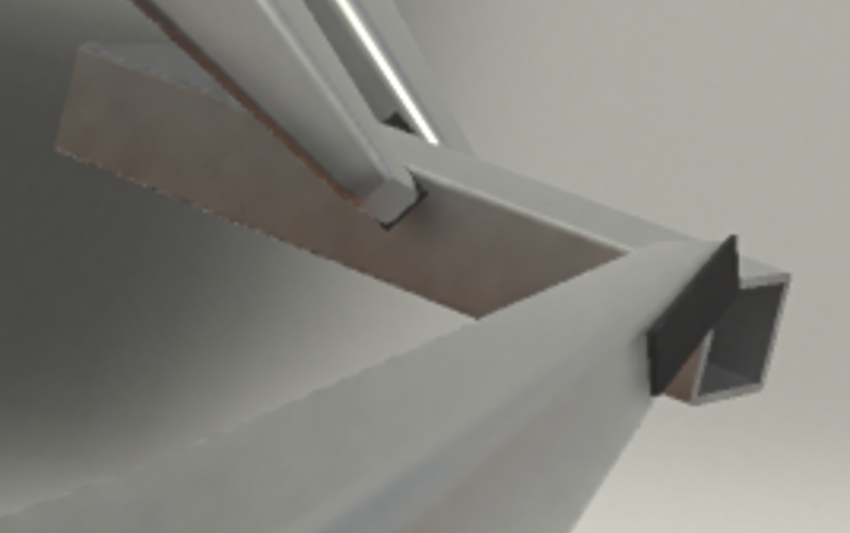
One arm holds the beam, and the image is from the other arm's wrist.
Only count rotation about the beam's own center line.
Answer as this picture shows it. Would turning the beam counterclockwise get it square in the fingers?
no
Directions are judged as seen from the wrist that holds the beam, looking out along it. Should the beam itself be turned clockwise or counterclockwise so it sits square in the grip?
counterclockwise
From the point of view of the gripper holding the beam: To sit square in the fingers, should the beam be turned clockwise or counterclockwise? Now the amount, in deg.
counterclockwise, 25°
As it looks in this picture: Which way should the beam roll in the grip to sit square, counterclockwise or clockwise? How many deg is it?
clockwise, 25°
